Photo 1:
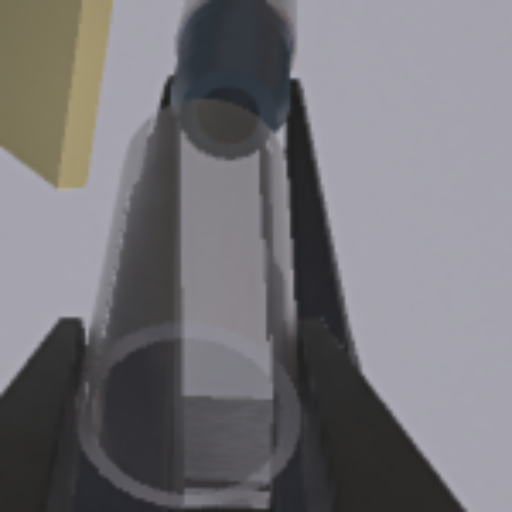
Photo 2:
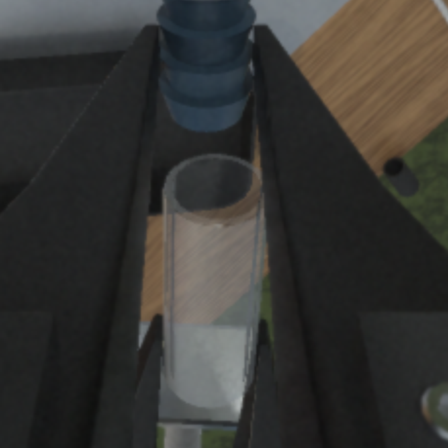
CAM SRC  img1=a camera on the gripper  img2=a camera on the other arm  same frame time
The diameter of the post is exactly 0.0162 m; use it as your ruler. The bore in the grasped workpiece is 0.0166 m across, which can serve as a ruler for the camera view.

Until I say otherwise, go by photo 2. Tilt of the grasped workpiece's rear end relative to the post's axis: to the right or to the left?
left

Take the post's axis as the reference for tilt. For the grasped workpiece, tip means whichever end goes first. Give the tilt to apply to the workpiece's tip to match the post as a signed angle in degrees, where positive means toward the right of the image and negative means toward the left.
-2°

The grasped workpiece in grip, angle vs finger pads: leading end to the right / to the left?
left

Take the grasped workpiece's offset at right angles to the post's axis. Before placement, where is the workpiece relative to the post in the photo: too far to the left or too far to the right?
It's too far to the right.

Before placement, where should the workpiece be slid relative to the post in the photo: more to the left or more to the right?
It should be slid more to the left.
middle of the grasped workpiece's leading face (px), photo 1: (204, 174)
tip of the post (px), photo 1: (228, 115)
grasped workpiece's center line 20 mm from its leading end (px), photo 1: (199, 254)
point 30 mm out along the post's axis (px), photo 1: (215, 219)
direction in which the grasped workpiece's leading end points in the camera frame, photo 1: [0.04, -0.49, 0.87]
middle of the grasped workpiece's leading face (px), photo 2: (217, 187)
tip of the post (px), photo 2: (206, 109)
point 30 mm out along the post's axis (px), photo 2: (206, 236)
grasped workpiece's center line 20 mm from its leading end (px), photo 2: (213, 265)
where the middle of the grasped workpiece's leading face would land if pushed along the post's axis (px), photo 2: (217, 112)
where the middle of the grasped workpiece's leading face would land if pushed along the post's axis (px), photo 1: (212, 120)
